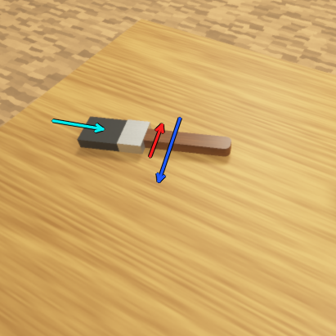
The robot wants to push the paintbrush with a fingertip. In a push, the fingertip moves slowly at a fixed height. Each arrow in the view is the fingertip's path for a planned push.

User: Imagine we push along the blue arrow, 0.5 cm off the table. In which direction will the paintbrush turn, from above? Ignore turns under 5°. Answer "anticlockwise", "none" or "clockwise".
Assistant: clockwise
